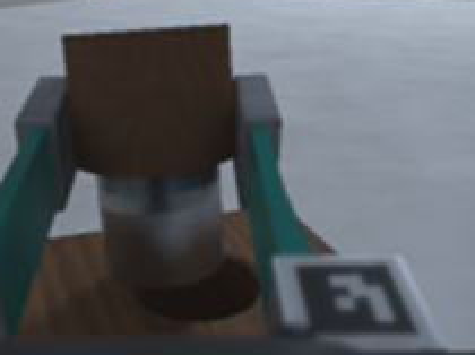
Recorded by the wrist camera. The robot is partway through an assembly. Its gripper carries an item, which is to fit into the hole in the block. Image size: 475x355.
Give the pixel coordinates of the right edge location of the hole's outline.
(260, 280)

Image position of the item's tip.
(166, 263)

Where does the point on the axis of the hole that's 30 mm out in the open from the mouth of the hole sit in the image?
(197, 162)

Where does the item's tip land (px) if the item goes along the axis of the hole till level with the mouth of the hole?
(166, 281)

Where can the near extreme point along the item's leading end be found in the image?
(164, 288)

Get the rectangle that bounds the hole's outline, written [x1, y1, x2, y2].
[135, 250, 260, 319]

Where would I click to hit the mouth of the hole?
(197, 281)

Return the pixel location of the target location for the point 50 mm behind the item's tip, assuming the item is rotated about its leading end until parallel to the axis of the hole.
(160, 48)

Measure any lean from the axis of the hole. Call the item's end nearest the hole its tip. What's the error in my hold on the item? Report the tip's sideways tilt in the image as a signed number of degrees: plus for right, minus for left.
3°

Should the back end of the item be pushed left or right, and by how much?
Right, 3°

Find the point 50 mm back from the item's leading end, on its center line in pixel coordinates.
(147, 46)

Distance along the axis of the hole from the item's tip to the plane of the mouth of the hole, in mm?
5 mm

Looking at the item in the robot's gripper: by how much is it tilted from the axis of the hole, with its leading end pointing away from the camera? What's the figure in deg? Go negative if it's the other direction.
-8

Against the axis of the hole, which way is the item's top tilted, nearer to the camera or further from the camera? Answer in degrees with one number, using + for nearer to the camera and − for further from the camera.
-8
